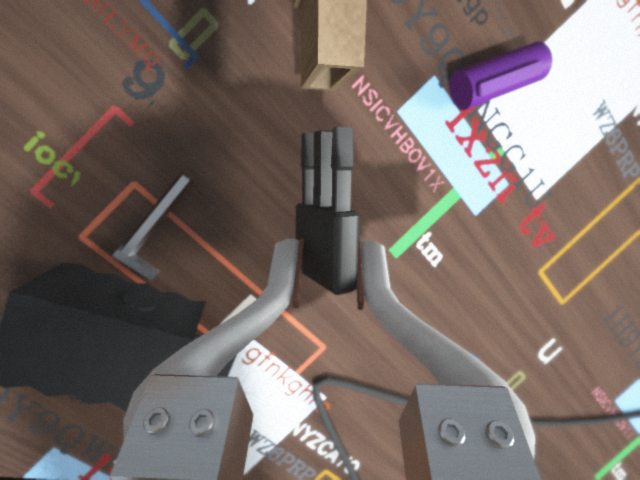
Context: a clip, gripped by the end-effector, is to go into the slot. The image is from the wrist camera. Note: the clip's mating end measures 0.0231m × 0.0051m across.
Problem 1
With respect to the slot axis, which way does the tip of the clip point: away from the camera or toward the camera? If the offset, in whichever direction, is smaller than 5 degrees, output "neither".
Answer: neither

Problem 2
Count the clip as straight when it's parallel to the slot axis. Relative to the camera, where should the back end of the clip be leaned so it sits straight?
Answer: Away from the camera

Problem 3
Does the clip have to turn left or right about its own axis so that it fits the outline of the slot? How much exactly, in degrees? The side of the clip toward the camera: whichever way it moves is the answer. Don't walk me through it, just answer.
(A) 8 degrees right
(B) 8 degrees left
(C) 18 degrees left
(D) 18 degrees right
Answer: C

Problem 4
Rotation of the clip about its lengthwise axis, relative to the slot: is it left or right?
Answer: Right

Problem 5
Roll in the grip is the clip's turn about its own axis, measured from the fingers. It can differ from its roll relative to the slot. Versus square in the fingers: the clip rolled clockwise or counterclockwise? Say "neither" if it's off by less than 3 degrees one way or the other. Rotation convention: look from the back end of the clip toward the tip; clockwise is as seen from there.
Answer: Clockwise
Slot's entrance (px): (328, 79)
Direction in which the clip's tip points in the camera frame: [0.01, -0.98, -0.22]

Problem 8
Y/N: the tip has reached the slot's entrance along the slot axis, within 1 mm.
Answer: No
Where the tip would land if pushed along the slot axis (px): (326, 79)
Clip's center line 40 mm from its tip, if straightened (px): (322, 265)
